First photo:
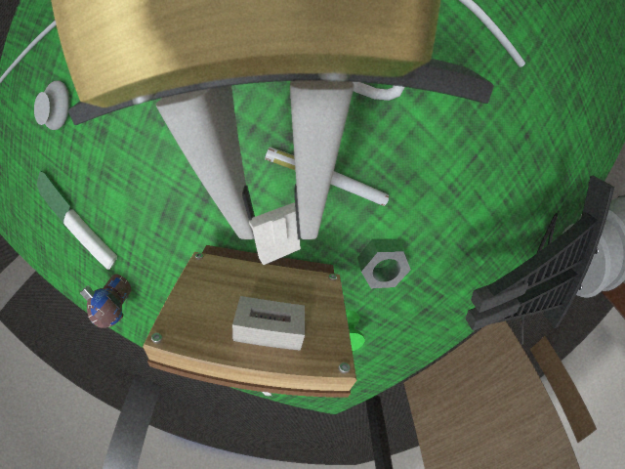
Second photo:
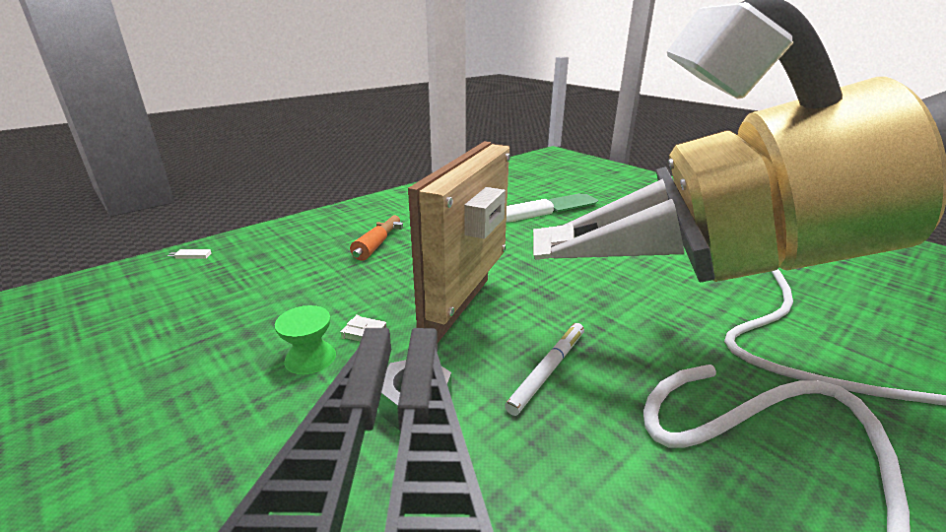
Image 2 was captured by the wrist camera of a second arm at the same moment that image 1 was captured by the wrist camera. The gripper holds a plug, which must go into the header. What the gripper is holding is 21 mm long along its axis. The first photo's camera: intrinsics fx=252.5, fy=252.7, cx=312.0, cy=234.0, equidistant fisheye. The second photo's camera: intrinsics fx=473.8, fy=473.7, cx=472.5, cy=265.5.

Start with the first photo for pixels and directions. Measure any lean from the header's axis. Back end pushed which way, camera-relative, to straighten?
Away from the camera.

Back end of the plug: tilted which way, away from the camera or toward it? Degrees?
Toward the camera, 14°

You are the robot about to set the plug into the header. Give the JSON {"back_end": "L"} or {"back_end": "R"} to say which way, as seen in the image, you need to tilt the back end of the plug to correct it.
{"back_end": "R"}

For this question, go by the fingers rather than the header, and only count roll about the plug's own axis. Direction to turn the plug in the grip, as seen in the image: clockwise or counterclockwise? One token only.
clockwise

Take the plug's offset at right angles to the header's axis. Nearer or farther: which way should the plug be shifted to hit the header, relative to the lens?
Nearer

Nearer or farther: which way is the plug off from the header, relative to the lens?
Farther

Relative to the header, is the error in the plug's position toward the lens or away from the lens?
Away from the lens

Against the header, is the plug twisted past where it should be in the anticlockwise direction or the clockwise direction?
anticlockwise
